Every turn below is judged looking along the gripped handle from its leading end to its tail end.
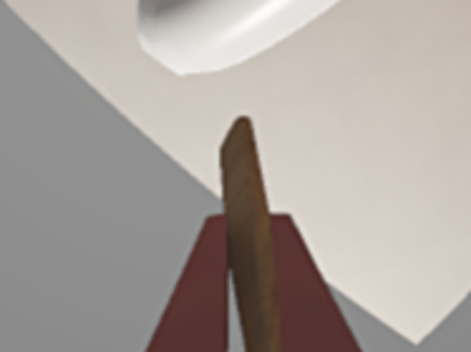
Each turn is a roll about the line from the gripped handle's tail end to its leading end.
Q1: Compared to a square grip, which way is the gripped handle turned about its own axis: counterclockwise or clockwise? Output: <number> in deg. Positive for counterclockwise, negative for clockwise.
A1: +28
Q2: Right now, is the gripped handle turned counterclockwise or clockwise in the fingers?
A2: Counterclockwise
